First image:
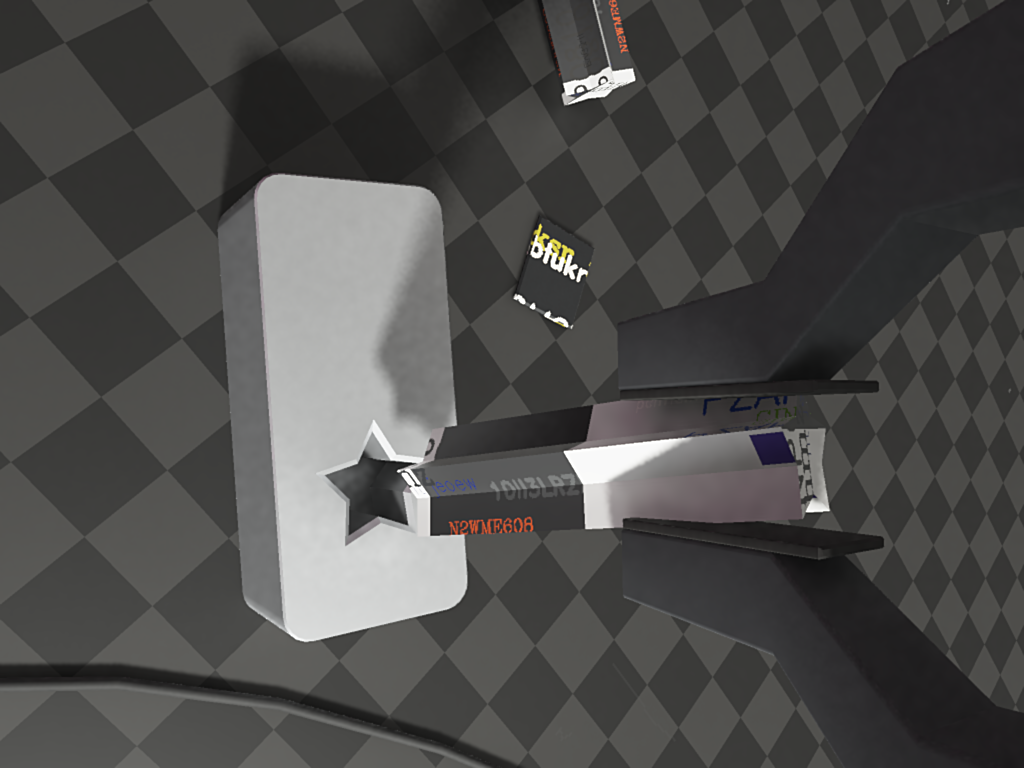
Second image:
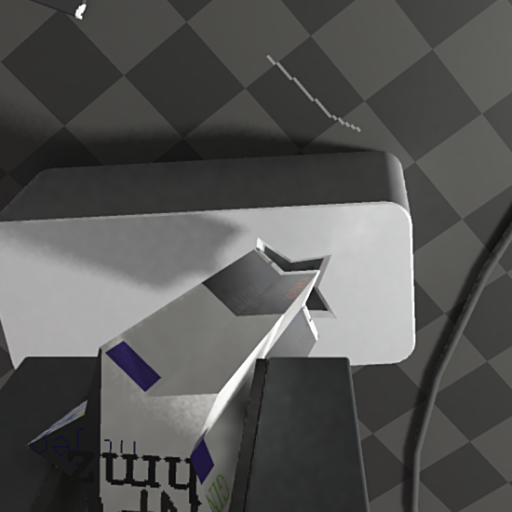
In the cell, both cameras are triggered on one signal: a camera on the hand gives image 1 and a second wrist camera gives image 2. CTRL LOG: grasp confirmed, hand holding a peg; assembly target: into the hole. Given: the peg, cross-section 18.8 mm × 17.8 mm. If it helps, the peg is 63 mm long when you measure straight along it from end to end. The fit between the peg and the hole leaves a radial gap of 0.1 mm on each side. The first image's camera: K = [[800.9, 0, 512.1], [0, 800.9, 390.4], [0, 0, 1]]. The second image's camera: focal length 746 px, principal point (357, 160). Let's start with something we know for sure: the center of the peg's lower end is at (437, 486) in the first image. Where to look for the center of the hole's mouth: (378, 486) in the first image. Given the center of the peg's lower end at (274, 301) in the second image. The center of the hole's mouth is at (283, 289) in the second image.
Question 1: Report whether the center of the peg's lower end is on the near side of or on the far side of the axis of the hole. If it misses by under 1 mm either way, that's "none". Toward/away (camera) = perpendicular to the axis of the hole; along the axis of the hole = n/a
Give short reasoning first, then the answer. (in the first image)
The first image: tip at (437, 486), hole at (378, 486)
The second image: tip at (274, 301), hole at (283, 289)
Let g be the gap along the axis, d the offset away from the first image's camera, and s the offset downward in the first image
s ≈ -1.5 mm
In the first image it looks 9.9 mm out along the axis: 0.41 g + 0.91 d + 0.01 s = 9.9
In the second image it looks 2.2 mm out along the axis: 0.53 g - 0.85 d + 0.03 s = 2.2
Solving: g = 12.6 mm, d = 5.2 mm
Final answer: far side

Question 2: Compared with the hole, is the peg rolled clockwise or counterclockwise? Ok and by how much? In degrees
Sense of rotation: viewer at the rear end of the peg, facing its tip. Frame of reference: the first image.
clockwise, 4 deg

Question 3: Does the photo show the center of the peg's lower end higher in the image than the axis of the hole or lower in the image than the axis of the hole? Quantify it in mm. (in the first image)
higher, 1.5 mm

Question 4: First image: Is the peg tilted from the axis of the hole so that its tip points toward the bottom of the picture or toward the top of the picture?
down

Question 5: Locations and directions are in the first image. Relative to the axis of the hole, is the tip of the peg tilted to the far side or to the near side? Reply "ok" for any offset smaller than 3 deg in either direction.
near side
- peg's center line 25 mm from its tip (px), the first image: (558, 474)
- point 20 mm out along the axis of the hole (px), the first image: (429, 494)
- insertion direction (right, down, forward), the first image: [-0.55, 0.04, 0.84]
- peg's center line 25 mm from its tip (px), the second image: (237, 339)
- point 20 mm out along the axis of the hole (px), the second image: (273, 353)
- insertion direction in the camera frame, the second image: [-0.01, -0.38, 0.93]
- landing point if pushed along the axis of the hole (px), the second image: (280, 264)
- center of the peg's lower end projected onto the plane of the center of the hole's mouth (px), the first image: (405, 482)

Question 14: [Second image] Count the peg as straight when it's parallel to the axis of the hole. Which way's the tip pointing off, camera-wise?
Away from the camera.

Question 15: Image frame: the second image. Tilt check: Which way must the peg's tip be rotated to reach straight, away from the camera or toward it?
The tip must be rotated 19° toward the camera.
